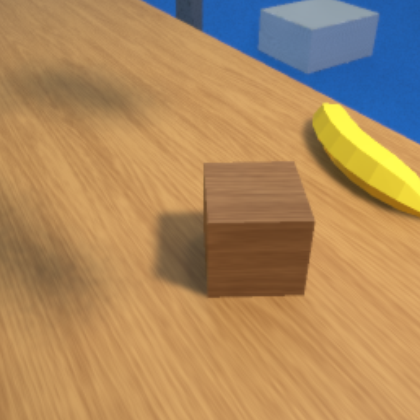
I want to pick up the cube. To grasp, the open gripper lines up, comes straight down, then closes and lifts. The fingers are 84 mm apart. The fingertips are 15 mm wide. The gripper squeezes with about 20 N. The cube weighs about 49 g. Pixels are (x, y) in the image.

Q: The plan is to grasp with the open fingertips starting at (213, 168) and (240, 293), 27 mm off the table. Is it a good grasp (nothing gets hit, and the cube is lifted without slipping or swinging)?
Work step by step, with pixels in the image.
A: Way in: clear.
The fingers overlap it by 16 mm from their tips.
Width at the pads: 43 mm
Once gripped, the pads press on it head-on.
Weight: about 49 g
Center of mass: (252, 227), 14 mm horizontally from the middle of where it's gripped
The pads can hold that.
Answer: Yes
